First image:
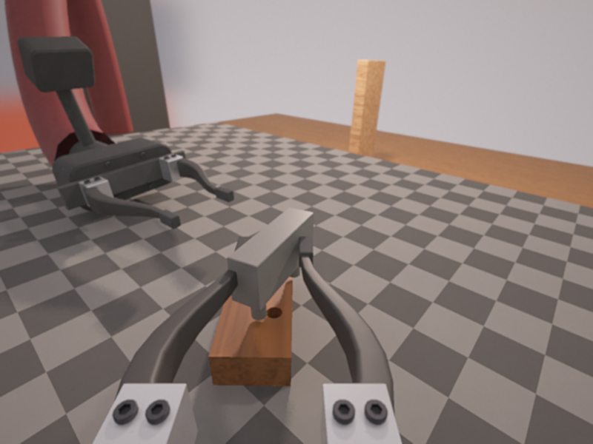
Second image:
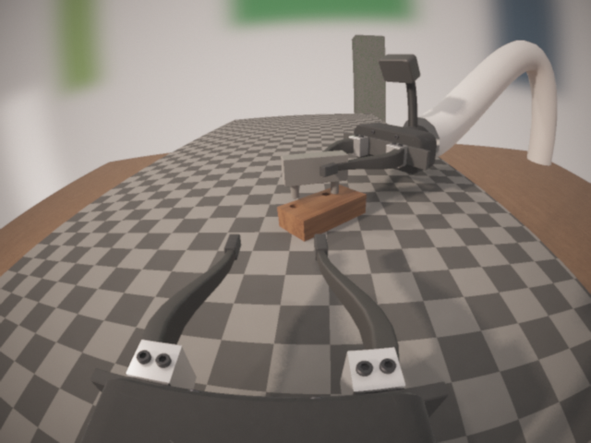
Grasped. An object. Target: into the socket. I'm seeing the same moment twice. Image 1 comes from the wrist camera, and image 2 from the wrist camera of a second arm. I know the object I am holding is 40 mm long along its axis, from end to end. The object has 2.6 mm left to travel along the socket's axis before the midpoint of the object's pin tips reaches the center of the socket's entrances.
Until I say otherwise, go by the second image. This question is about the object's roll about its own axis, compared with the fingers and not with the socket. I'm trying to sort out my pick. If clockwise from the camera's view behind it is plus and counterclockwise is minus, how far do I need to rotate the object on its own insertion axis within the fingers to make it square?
-26.9°

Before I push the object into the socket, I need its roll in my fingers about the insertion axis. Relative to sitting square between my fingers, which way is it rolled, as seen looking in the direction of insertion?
Clockwise
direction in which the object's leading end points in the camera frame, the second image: [0.05, 0.88, 0.48]
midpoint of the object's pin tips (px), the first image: (277, 293)

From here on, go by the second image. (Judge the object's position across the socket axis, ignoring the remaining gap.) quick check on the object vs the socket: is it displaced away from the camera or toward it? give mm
away from the camera, 5 mm

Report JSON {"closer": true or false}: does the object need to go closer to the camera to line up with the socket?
{"closer": true}
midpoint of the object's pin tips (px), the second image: (315, 194)

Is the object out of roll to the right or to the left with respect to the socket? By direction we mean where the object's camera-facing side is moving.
left

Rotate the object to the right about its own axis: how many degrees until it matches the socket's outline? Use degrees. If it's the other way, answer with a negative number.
26.9
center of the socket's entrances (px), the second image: (310, 199)
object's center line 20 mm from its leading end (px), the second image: (315, 175)
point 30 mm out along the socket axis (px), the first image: (275, 245)
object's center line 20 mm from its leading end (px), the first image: (276, 264)
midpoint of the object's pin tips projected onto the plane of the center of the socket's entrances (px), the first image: (277, 296)
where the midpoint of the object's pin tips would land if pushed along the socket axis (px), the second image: (315, 197)
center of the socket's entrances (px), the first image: (276, 288)

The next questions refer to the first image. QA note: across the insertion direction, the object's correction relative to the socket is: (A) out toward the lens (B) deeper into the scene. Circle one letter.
B
